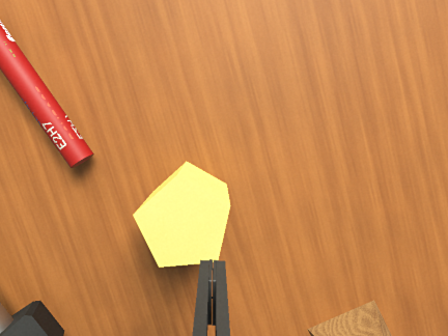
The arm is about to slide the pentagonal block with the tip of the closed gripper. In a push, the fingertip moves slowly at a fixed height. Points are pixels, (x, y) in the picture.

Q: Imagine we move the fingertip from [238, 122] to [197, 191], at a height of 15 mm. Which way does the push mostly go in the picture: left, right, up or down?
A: down

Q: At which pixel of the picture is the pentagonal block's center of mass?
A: [187, 210]

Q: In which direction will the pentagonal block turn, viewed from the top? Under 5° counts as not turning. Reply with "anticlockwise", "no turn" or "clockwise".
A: no turn
